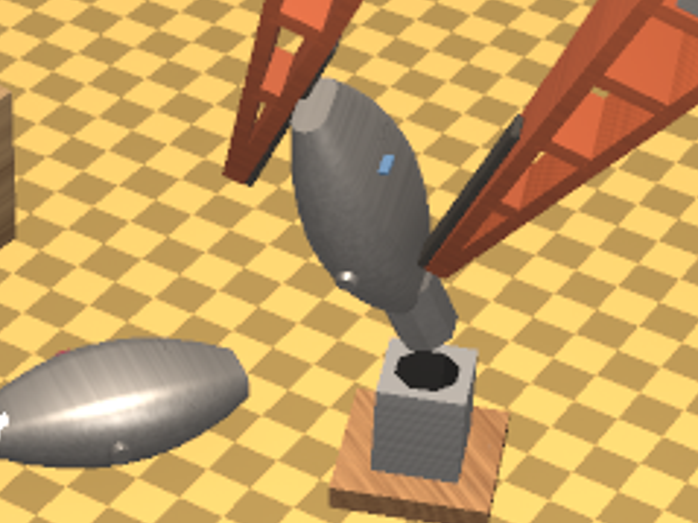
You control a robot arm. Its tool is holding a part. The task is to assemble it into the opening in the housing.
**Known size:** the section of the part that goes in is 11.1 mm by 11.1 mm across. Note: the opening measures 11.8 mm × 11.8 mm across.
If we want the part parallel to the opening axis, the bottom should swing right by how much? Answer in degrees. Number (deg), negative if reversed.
-20.1
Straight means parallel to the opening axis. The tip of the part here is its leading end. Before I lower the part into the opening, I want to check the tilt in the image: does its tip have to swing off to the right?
No
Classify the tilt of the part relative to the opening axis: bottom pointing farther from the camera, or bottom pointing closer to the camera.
Farther
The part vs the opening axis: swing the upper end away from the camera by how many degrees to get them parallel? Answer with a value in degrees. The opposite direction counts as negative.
15.9
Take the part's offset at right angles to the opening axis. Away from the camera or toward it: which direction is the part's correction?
Away from the camera.
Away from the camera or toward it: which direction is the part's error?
Toward the camera.
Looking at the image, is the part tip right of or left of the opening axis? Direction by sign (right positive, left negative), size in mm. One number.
-0.4
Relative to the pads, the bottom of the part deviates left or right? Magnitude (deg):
Right, 40.4°
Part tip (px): [428, 327]
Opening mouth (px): [427, 370]
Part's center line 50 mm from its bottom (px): [341, 158]
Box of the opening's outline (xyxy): [394, 350, 459, 391]
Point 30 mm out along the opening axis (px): [438, 242]
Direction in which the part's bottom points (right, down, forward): [0.36, 0.60, 0.72]
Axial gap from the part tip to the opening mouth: 12.0 mm
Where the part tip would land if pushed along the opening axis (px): [424, 377]
